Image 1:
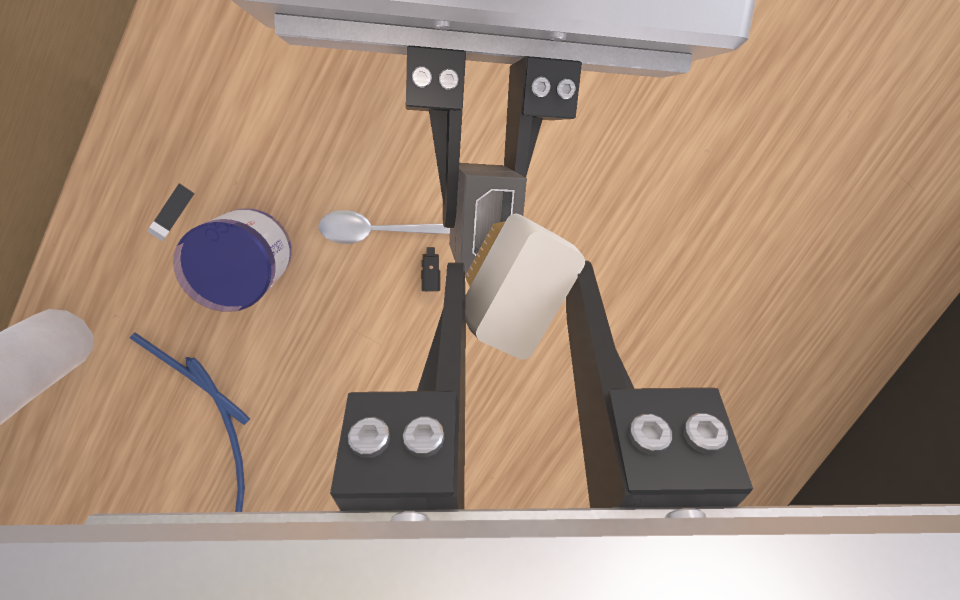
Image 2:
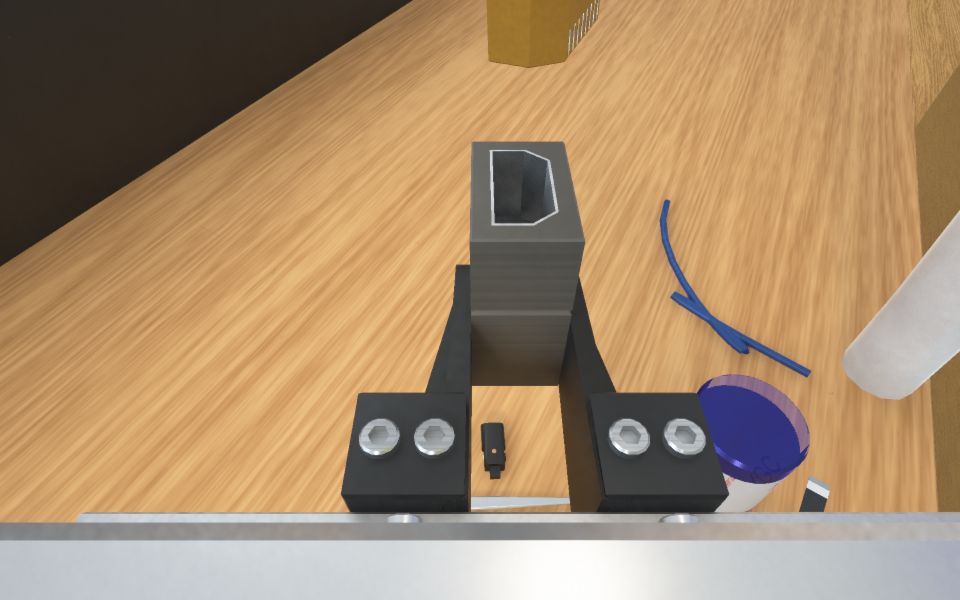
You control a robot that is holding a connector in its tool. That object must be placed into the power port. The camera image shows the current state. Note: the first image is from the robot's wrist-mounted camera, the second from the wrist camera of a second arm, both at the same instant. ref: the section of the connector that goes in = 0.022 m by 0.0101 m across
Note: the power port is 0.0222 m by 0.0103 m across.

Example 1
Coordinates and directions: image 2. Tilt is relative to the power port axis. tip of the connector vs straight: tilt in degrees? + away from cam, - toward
+2.0°

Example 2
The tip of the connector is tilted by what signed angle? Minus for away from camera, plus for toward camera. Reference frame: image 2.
-2.0°

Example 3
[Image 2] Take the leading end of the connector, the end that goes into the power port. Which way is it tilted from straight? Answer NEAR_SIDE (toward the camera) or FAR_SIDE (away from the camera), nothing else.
FAR_SIDE

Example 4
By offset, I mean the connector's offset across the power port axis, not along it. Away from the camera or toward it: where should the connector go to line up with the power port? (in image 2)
Toward it

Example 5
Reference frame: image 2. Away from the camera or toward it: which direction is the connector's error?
Away from the camera.

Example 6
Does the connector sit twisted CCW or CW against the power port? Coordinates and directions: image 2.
It sits twisted 25.1° CW.

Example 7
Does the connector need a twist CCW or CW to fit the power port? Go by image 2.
It needs a 25.1° twist CCW.

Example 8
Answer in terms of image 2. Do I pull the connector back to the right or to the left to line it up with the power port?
left

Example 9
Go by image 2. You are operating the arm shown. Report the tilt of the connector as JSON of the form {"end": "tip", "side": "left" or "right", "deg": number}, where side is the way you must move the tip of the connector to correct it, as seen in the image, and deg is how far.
{"end": "tip", "side": "left", "deg": 2.5}

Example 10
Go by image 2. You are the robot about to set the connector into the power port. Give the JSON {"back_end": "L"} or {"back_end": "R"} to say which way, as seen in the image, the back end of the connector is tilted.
{"back_end": "L"}

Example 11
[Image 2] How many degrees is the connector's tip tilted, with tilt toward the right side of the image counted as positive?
2.5°
